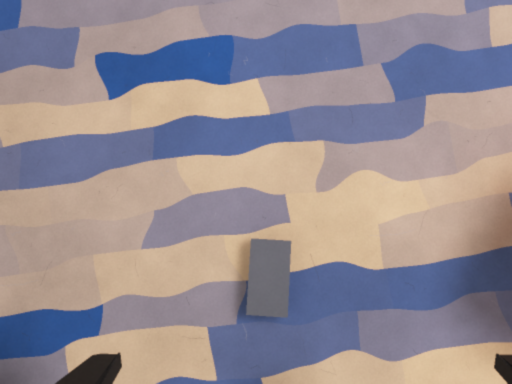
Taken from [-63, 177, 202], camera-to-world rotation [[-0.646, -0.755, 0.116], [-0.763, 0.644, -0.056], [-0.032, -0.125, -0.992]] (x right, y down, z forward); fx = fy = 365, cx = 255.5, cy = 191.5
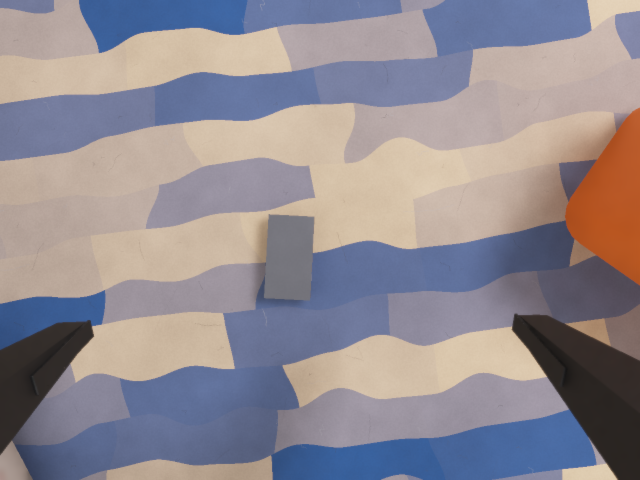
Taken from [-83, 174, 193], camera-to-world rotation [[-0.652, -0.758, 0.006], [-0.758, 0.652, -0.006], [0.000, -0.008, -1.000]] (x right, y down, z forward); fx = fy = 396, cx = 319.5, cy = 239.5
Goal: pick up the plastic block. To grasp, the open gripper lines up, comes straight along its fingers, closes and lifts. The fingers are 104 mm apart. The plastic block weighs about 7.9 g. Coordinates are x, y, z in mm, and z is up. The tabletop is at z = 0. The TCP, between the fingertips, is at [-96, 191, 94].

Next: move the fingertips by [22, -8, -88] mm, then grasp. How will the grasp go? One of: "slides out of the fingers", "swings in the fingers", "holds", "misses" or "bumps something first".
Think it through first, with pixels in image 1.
Open fingertips: [174, 260] and [371, 259]
Their height above the table: 7 mm
Way in: clear.
The fingers overlap it by 5 mm from their tips.
Width at the pads: 20 mm
Once gripped, the pads press on it about 5° from head-on.
Weight: about 7.9 g
Center of mass: [268, 276]
The pads can hold that.
Answer: holds

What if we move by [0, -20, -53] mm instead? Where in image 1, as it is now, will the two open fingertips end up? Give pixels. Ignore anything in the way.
[206, 288] and [451, 287]
